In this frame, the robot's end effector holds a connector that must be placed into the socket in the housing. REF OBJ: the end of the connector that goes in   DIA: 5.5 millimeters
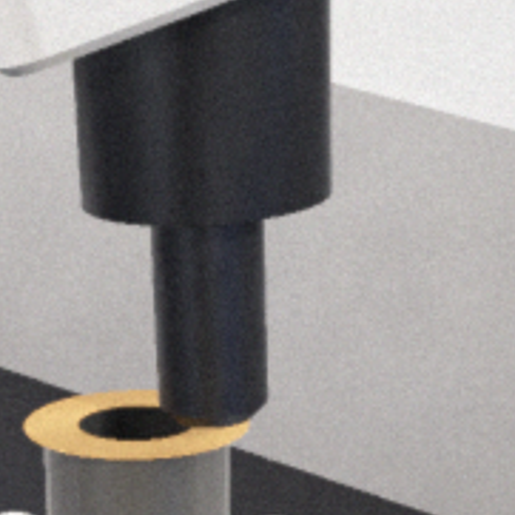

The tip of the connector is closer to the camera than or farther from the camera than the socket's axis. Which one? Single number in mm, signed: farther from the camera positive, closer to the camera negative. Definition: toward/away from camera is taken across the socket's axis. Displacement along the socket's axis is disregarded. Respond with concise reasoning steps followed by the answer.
Leading end at (214, 416), socket at (136, 423)
Gap along the axis ≈ 1.2 mm
Pushed straight in, it lands at (213, 439)
Its miss has a component of 16.9 px closer to the camera
Scale that way ≈ 5.99 px/mm
Offset = 16.9 / 5.99 = 2.8 mm
=> -2.8

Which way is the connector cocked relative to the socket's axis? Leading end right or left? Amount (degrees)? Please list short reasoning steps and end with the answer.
Leading end at (214, 416)
10 mm back along its center line: (206, 217)
If it were straight, that would be at (215, 216)
The difference has a component of 8.3 px left
At about 20.83 px/mm, that's 8.3 / 20.83 = 0.4 mm
Its rear end leans asin(0.4 / 10) = 2° that way, so its leading end points right
=> right, 2°

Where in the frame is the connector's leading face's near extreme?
(214, 428)

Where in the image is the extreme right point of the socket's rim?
(195, 422)

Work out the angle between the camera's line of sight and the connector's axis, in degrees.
72°

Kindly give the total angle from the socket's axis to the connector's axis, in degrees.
3°
